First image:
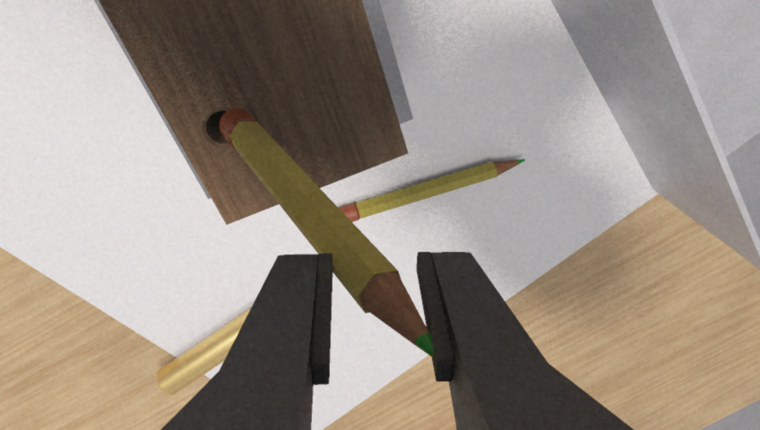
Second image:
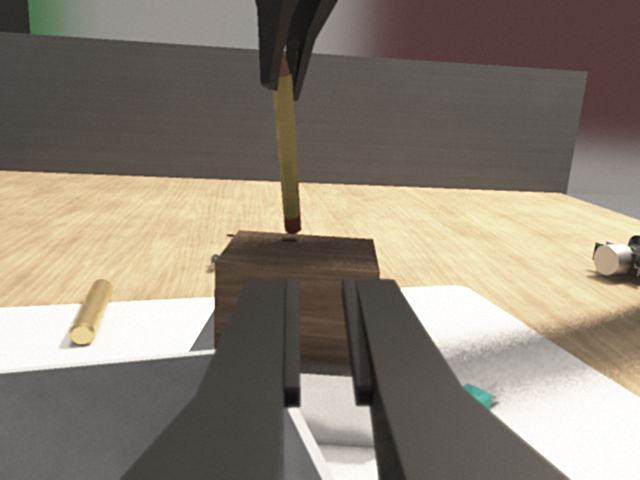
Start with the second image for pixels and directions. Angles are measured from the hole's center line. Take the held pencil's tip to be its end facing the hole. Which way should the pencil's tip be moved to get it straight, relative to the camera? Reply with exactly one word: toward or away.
toward
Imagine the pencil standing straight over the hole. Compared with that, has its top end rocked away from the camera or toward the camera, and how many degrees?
Toward the camera, 14 degrees.
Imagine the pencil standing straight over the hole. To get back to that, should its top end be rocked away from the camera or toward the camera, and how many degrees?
Away from the camera, 14 degrees.
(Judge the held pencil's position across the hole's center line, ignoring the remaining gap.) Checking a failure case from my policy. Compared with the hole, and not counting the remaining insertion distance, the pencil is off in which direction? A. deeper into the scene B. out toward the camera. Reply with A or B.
B
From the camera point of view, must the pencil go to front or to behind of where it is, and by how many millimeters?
To behind, 4.4 mm
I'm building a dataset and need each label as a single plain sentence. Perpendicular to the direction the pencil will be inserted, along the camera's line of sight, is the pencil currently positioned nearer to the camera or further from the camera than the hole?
It is positioned nearer to the camera.
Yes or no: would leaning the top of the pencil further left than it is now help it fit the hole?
no
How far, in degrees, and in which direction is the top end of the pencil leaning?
6° to the left
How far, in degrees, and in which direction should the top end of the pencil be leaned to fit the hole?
6° to the right
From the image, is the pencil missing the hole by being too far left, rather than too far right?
No
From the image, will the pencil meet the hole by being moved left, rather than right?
Yes
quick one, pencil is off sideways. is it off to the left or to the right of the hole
to the right
